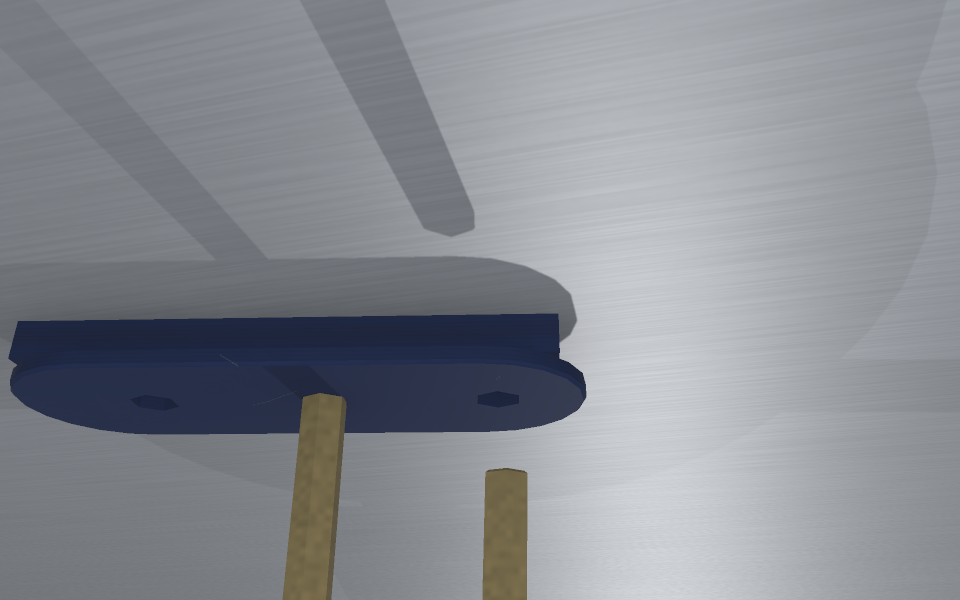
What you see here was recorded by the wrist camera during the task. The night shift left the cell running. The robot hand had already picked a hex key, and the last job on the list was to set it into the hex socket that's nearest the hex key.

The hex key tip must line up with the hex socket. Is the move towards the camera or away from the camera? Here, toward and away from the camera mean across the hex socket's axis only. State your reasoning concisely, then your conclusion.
Tip at (506, 472), hex socket at (498, 399)
Gap along the axis ≈ 9.3 mm
Pushed straight in, it lands at (505, 396)
Its miss has a component of 3.2 px towards the camera
Scale that way ≈ 2.82 px/mm
Offset = 3.2 / 2.82 = 1.1 mm
Final answer: away
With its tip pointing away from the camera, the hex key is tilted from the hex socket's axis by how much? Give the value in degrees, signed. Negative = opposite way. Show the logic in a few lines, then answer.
If it were straight, the hex key would be seen about 75° from end-on
It's seen about 77° from end-on
Its tail end leans 77 - 75 = 2° away from the camera, so its tip points towards the camera
Final answer: -2
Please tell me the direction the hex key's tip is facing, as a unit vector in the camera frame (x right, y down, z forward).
[0.03, -0.91, 0.41]
